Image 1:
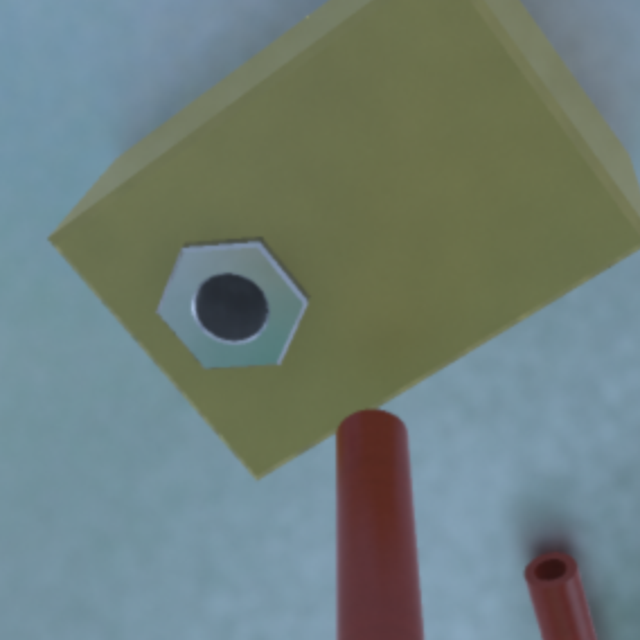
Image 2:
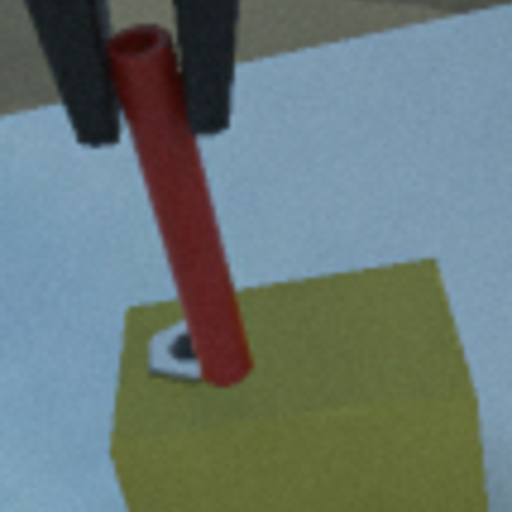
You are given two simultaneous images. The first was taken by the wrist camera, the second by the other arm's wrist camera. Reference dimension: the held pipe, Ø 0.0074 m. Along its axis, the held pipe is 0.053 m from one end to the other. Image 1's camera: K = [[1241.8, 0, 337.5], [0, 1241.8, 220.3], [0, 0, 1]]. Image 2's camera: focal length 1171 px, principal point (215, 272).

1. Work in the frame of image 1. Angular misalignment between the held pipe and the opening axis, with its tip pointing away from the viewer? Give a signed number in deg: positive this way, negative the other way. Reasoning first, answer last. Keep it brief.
Tip at (372, 437)
20 mm back along its center line: (378, 588)
If it were straight, that would be at (351, 560)
The difference has a component of 21.6 px away from the viewer
At about 9.42 px/mm, that's 21.6 / 9.42 = 2.3 mm
Its rear end leans asin(2.3 / 20) = 7° that way, so its tip points toward the viewer
Final answer: -7
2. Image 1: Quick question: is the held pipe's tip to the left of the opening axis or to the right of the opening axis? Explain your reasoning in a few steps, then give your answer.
Tip at (372, 437), opening at (230, 309)
Gap along the axis ≈ 7.7 mm
Pushed straight in, it lands at (378, 399)
Its miss has a component of 167.3 px to the right
Scale that way ≈ 9.42 px/mm
Offset = 167.3 / 9.42 = 17.8 mm
Final answer: Right
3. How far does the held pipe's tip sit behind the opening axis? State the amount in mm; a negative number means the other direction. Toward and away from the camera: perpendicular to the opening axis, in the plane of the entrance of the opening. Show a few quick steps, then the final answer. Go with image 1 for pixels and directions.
Image 1: tip at (372, 437), opening at (230, 309)
Image 2: tip at (226, 366), opening at (193, 344)
Let g be the gap along the axis, d the offset away from image 1's camera, and s the offset to the right in image 1
s ≈ 17.8 mm
In image 1 it looks 6.1 mm out along the axis: 0.48 g + 0.87 d - 0.12 s = 6.1
In image 2 it looks -4.1 mm out along the axis: 0.82 g - 0.27 d - 0.5 s = -4.1
Solving: g = 7.6 mm, d = 5.3 mm
Final answer: +5.3
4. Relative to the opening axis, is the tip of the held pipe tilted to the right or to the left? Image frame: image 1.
Left
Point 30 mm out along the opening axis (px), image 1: (160, 466)
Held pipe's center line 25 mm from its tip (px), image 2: (190, 233)
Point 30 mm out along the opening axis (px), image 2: (151, 174)
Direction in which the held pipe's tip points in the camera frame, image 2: [0.19, 0.71, 0.68]
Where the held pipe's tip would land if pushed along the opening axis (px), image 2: (236, 409)
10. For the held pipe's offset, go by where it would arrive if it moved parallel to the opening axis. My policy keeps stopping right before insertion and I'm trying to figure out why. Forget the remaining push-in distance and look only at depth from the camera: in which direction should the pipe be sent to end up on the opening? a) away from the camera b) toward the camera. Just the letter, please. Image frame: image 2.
a
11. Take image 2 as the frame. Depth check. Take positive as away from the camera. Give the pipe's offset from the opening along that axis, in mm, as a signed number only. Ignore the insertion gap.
-18.1
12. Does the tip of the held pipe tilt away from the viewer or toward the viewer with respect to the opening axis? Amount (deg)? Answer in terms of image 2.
Away, 11°
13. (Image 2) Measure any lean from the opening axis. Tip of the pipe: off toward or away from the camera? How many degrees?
Away, 11°
